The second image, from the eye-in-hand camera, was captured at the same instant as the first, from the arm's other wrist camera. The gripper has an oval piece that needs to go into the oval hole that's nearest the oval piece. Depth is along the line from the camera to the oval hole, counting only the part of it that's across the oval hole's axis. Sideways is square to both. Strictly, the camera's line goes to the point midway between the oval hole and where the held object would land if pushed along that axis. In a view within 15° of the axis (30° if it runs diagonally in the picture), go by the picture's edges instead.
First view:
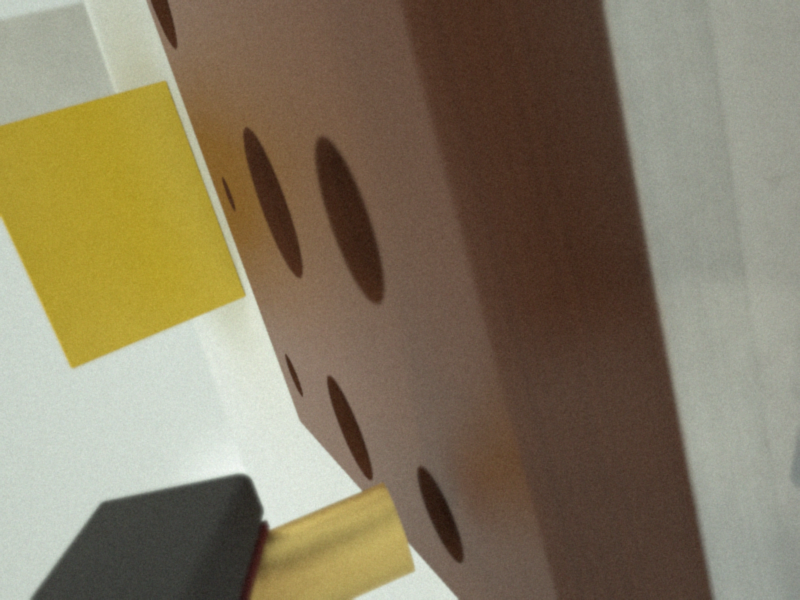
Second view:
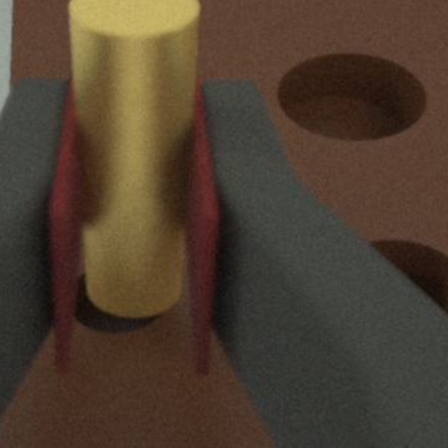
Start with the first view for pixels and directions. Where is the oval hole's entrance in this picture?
(439, 514)

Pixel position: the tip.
(398, 527)

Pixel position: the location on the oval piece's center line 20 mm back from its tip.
(272, 581)

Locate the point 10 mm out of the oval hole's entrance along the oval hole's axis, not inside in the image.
(384, 545)

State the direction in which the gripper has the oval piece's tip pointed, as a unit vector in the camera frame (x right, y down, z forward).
[0.92, -0.34, 0.19]

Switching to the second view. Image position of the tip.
(133, 288)

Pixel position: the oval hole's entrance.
(116, 297)

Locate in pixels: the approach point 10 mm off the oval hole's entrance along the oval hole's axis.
(115, 273)

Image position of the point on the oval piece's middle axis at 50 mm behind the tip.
(134, 74)

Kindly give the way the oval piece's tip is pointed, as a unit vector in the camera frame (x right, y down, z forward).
[0.02, 0.71, 0.70]

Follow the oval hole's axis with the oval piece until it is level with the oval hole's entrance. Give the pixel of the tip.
(133, 306)

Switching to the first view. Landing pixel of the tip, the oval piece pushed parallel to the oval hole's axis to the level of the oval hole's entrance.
(440, 504)

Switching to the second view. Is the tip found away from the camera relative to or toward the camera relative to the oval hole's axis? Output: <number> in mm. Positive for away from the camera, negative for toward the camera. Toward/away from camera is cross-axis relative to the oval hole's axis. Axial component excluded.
-1.6

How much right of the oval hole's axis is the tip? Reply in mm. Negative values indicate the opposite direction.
3.0

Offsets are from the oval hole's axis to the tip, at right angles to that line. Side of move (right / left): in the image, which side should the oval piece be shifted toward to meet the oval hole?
Left

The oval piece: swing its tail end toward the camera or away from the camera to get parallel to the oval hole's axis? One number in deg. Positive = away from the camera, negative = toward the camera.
-9

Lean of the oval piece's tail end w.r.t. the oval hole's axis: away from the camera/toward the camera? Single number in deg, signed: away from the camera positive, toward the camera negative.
9
